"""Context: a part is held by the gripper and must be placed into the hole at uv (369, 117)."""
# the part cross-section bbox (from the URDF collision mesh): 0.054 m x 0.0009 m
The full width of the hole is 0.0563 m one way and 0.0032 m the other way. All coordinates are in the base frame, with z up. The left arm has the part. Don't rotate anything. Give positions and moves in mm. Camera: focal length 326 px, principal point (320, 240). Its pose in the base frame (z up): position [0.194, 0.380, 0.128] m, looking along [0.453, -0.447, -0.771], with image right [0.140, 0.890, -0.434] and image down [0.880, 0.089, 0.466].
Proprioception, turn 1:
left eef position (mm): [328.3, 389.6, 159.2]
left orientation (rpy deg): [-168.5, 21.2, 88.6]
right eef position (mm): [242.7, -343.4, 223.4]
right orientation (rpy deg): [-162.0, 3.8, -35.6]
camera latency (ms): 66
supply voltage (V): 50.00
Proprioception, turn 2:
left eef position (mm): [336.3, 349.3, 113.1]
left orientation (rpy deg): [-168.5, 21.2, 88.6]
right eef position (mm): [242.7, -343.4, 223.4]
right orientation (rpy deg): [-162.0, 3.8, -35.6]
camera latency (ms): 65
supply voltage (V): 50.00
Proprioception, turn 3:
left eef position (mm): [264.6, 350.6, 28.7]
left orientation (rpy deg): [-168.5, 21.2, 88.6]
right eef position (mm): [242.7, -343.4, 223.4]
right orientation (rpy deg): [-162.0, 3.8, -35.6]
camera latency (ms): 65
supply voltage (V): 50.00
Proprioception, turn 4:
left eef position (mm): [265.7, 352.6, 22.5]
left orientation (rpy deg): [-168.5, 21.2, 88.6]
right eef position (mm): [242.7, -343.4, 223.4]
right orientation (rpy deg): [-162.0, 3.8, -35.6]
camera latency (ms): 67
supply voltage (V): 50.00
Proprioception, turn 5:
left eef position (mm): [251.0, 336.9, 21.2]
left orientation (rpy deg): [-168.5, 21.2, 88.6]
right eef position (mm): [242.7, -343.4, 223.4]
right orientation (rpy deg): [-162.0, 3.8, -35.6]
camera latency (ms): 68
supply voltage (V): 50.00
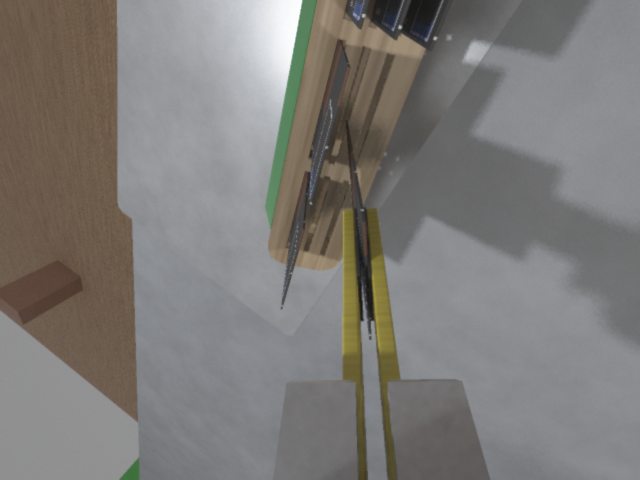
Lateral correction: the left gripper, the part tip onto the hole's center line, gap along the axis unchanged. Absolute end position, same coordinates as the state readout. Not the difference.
[227.2, 349.4, 20.5]
